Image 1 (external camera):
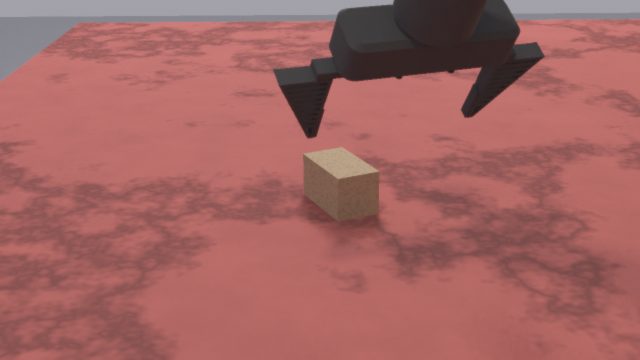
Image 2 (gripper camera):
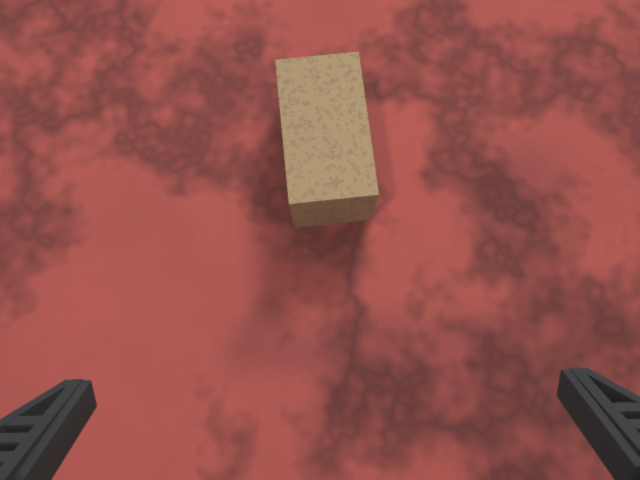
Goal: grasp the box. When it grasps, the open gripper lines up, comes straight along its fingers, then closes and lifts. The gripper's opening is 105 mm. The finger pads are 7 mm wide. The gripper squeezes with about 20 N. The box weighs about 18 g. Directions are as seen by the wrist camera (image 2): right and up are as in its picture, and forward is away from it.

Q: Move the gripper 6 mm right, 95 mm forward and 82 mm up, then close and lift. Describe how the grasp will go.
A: It's held firmly, and lifts cleanly.

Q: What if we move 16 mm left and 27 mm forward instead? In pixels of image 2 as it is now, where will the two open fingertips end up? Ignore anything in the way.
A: (81, 362) and (453, 353)

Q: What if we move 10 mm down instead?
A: (95, 434) and (557, 424)

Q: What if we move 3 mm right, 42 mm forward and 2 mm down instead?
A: (166, 356) and (500, 349)

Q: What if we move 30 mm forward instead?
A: (143, 359) and (506, 351)

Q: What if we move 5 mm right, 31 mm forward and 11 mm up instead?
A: (160, 319) and (522, 311)

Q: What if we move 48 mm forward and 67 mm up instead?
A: (163, 141) and (485, 133)
